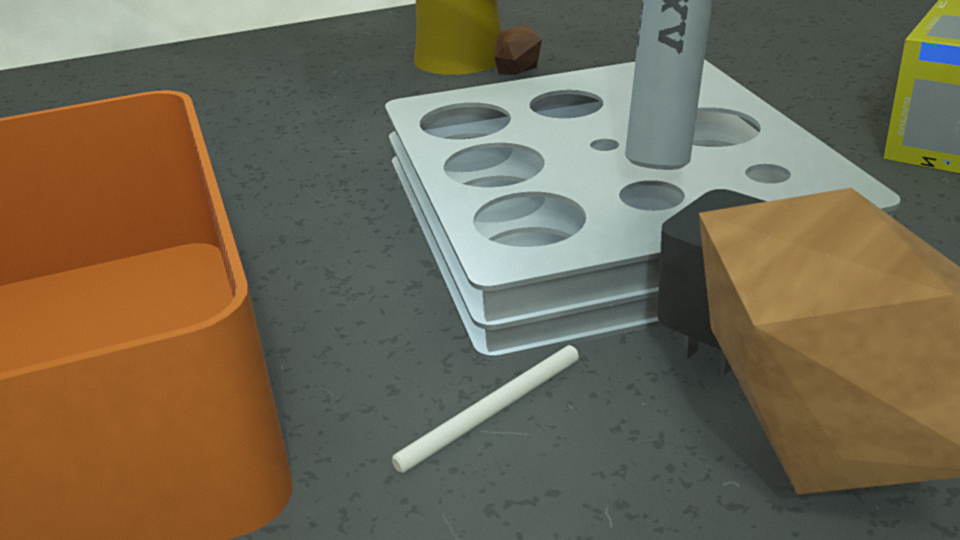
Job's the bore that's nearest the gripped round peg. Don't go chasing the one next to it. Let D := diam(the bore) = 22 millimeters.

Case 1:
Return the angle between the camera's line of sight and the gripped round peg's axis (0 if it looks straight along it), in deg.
78
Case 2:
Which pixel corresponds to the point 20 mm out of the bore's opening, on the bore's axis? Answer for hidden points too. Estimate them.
(653, 141)
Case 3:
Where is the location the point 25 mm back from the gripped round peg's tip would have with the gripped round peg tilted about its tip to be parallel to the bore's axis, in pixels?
(659, 93)
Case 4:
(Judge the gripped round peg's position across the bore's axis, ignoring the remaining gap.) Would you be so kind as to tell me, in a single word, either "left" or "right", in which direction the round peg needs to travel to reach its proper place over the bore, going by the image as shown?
left
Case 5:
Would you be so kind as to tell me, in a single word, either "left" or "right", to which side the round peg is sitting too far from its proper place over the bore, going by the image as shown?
right
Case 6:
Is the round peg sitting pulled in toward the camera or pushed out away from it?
Pushed out away from the camera, 2.4 mm.
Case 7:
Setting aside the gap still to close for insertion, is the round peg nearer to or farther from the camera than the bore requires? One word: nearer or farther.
farther
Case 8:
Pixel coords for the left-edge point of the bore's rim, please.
(619, 194)
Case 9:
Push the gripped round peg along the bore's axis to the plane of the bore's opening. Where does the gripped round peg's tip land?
(655, 191)
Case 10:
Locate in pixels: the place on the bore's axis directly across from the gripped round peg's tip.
(652, 166)
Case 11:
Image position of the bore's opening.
(651, 195)
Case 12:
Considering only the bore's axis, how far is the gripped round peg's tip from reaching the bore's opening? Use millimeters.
10.7 mm
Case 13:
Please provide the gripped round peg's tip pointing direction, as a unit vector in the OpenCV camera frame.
[-0.06, 0.94, 0.33]
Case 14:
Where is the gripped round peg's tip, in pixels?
(656, 163)
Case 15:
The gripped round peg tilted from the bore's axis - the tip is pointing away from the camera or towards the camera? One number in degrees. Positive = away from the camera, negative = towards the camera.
-14
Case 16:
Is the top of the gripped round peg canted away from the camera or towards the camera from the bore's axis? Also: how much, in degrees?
14° away
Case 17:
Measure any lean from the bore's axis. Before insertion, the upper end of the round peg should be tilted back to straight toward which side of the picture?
Left
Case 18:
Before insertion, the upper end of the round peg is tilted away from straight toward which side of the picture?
Right
